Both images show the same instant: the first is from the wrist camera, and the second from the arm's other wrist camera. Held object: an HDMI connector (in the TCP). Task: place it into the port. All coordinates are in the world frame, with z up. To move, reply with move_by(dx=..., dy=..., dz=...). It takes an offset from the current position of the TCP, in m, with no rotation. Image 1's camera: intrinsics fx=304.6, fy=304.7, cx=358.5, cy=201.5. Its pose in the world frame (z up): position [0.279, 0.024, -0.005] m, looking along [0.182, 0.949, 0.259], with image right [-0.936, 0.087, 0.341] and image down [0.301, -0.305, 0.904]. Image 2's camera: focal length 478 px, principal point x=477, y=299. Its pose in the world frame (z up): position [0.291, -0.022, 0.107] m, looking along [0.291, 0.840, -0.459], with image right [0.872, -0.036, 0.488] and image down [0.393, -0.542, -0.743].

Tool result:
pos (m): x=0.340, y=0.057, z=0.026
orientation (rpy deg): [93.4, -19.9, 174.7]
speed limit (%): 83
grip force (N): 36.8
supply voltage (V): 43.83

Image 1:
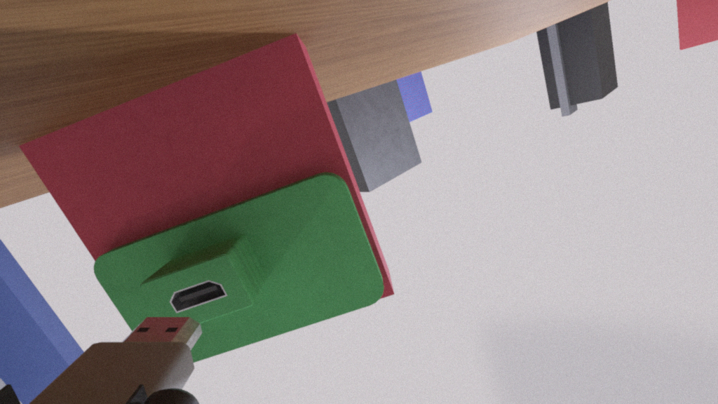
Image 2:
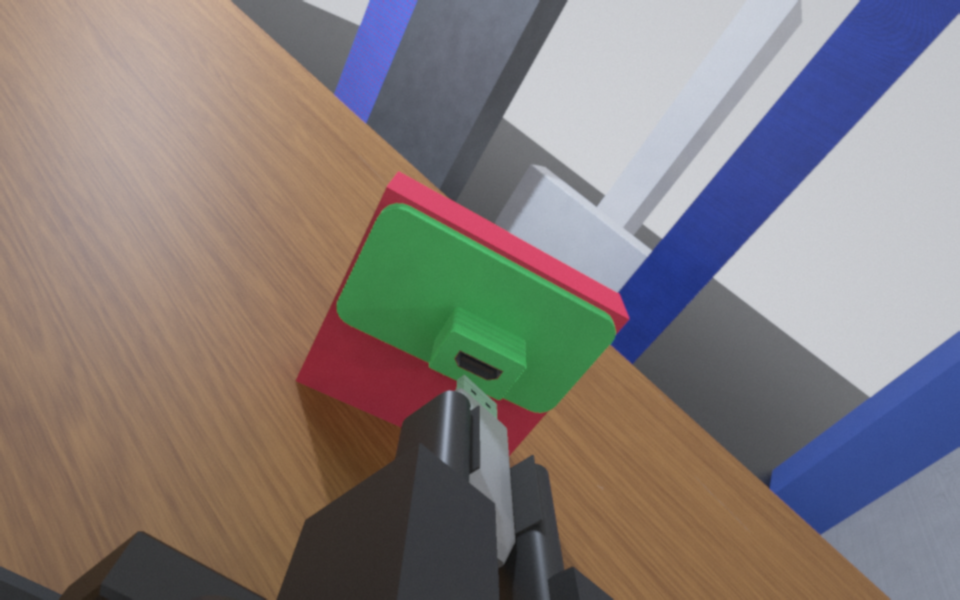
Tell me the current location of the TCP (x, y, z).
x=0.340, y=0.057, z=0.026

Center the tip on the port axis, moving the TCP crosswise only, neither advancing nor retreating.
move_by(dx=0.000, dy=0.000, dz=0.000)

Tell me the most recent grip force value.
36.8 N

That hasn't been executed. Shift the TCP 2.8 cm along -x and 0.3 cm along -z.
move_by(dx=-0.028, dy=0.000, dz=-0.003)
